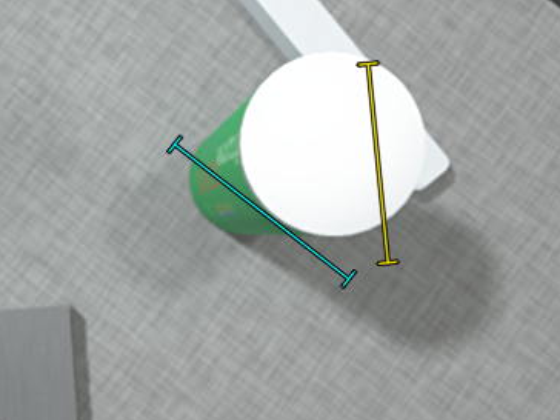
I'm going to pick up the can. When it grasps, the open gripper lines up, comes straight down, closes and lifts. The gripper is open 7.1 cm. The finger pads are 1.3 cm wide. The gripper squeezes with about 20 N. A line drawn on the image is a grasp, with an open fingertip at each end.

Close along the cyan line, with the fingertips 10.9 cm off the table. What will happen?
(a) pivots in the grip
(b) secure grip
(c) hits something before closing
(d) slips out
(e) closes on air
d
